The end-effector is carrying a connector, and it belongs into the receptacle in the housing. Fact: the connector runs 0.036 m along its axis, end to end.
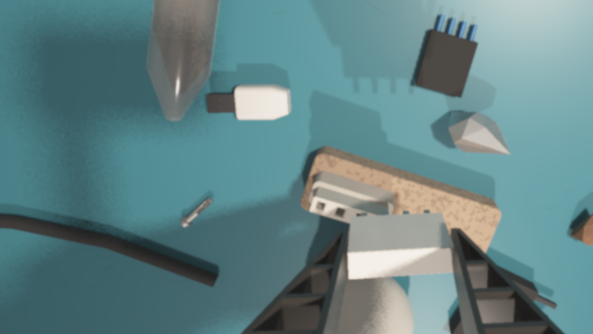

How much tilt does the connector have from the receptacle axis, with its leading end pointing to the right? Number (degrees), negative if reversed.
-2
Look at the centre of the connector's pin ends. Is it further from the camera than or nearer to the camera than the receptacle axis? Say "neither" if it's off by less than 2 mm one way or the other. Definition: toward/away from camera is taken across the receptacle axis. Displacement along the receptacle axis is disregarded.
nearer
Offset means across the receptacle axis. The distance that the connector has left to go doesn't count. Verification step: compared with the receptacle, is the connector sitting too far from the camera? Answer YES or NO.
NO
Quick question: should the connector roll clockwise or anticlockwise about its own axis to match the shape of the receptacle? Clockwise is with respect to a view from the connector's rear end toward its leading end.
clockwise
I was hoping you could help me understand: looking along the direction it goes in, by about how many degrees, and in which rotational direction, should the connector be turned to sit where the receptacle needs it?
20° clockwise
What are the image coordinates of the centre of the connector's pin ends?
(395, 214)
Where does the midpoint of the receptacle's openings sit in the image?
(349, 215)
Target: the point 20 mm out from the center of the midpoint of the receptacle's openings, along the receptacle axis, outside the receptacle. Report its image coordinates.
(345, 240)
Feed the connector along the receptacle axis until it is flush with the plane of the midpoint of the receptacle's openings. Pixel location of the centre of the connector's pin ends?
(395, 208)
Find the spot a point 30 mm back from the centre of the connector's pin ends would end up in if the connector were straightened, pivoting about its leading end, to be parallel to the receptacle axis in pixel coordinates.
(397, 254)
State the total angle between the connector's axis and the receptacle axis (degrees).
2°
